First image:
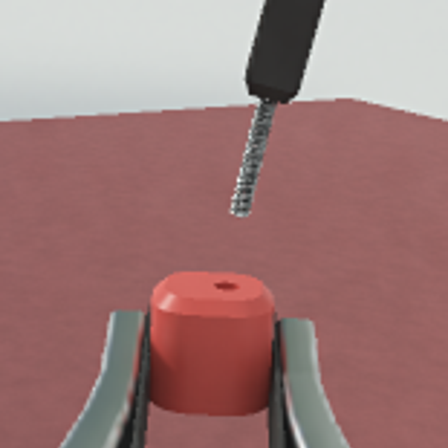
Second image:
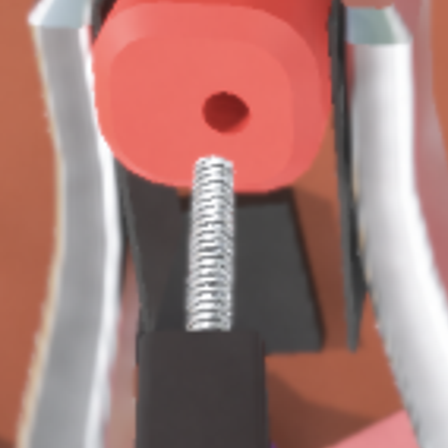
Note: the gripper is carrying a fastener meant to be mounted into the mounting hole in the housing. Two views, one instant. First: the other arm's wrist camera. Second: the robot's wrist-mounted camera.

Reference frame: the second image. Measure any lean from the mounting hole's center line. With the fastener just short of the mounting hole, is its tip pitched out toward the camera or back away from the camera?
Out toward the camera
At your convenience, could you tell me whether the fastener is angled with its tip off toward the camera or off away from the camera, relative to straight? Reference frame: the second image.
Toward
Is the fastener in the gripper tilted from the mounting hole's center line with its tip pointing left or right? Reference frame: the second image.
Left
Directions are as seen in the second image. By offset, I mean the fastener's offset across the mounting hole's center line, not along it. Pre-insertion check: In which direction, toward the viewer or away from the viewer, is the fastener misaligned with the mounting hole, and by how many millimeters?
Toward the viewer, 2 mm
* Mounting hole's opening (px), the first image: [226, 286]
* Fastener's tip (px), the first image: [239, 213]
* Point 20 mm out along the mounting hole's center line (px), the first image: [232, 156]
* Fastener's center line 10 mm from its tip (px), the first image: [253, 155]
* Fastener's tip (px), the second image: [214, 168]
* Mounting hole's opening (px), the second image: [226, 113]
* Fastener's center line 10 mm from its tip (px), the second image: [210, 278]
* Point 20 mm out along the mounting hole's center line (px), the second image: [167, 264]
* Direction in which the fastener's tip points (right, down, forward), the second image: [0.03, -0.65, 0.76]
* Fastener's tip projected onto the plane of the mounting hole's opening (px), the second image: [243, 91]
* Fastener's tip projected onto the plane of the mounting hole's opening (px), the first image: [236, 282]
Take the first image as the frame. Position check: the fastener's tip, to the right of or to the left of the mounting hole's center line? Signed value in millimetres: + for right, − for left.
1
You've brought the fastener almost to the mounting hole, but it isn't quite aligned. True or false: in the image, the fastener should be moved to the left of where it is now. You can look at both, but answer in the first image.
True
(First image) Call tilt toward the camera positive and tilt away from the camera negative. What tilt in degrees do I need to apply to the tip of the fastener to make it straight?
+15°
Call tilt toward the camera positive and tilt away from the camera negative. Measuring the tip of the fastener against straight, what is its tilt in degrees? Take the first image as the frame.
-15°
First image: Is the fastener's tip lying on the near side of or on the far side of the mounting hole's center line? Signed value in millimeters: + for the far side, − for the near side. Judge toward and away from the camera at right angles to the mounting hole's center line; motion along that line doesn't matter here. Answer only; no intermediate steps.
2
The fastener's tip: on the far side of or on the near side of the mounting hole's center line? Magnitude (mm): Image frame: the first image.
2 mm to the far side
